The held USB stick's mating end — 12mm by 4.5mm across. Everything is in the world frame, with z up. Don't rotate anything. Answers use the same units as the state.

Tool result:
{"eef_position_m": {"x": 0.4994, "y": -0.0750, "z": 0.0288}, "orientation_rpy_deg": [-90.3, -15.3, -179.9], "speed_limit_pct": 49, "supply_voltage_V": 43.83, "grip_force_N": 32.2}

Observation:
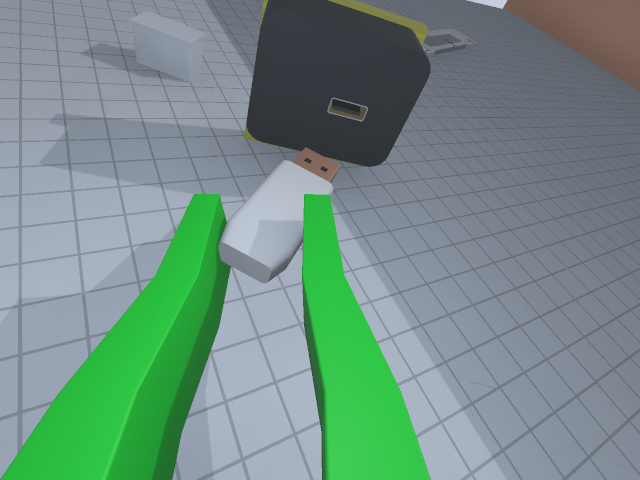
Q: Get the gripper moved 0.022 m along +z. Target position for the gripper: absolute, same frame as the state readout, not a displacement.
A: {"x": 0.4994, "y": -0.0750, "z": 0.0508}
